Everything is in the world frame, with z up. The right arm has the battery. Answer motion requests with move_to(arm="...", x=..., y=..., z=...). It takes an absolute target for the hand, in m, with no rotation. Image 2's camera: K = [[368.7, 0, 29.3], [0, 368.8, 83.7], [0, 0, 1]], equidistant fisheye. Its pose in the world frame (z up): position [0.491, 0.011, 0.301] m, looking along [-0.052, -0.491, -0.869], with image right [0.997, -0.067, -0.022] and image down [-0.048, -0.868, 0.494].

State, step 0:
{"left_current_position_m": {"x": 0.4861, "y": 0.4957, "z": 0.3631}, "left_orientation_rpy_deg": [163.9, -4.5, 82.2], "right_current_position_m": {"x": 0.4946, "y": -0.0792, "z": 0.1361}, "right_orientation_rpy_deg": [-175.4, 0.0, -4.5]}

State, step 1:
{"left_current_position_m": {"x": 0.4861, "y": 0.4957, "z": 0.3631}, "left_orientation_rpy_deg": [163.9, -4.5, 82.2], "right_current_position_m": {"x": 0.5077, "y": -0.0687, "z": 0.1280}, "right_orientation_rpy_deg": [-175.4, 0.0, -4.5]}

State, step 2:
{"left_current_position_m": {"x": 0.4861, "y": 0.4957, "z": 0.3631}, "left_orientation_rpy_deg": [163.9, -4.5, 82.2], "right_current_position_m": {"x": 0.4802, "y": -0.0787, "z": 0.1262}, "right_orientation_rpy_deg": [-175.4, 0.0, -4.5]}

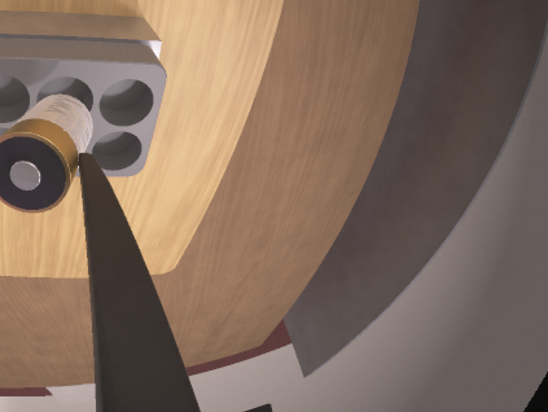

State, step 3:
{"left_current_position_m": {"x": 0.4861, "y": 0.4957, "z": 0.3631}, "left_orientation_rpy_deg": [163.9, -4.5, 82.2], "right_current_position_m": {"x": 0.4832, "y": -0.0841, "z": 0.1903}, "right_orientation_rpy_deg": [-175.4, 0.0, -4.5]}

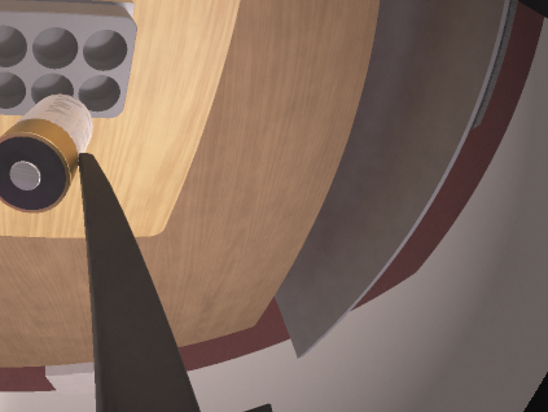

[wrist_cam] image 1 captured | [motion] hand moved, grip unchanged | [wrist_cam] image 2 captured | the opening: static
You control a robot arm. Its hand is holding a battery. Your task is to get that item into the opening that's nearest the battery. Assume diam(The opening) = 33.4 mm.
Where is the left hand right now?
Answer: {"x": 0.4861, "y": 0.4957, "z": 0.3631}

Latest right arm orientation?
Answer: [-175.4, 0.0, -4.5]

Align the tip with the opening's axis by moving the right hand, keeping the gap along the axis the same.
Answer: move_to(arm="right", x=0.4837, y=-0.0822, z=0.1903)

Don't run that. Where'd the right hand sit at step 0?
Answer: {"x": 0.4946, "y": -0.0792, "z": 0.1361}
